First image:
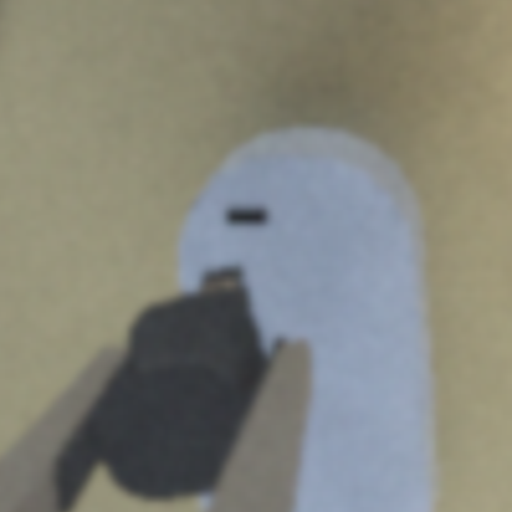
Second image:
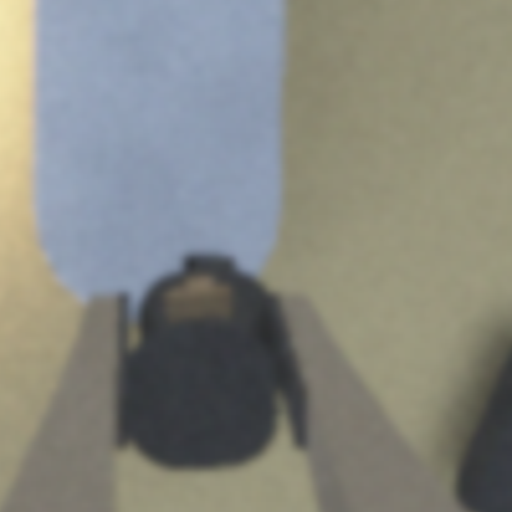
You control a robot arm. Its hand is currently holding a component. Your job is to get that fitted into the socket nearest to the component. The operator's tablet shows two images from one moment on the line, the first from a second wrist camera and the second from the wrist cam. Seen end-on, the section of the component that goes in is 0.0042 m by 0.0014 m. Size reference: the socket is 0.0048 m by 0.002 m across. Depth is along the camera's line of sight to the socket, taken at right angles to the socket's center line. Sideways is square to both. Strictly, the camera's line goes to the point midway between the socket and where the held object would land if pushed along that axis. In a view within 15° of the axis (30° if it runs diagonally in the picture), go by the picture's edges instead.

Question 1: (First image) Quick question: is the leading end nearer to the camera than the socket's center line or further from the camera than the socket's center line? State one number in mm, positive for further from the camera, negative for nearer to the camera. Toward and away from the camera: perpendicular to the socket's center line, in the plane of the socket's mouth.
2.8

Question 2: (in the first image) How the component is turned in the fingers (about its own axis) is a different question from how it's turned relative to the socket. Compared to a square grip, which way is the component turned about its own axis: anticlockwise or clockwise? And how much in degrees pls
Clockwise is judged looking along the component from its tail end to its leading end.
Can't tell exactly from this view: probably between 2 degrees clockwise and 29 degrees anticlockwise. I'd look again from closer, or from another side.

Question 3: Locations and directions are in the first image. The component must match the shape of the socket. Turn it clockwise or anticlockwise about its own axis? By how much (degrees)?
Unclear from this view: probably between 24 degrees clockwise and 7 degrees anticlockwise. I'd look again from closer, or from another side.

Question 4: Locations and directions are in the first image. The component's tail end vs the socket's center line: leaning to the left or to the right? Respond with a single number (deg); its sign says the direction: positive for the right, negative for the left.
4

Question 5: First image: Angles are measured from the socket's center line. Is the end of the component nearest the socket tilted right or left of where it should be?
left
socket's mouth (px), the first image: (246, 216)
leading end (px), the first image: (224, 273)
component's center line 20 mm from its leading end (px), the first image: (204, 336)
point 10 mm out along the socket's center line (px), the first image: (231, 242)
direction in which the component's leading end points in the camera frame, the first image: [-0.07, -0.29, 0.95]
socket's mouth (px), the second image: (204, 263)
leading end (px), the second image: (216, 263)
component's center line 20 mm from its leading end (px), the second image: (209, 316)
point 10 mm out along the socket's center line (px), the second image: (207, 287)
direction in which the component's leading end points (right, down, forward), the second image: [0.09, -0.21, 0.97]
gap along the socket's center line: 11.4 mm
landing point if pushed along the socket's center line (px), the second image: (211, 237)
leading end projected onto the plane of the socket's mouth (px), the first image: (241, 242)

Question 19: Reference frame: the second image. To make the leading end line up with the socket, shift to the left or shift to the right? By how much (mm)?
0.8 mm left
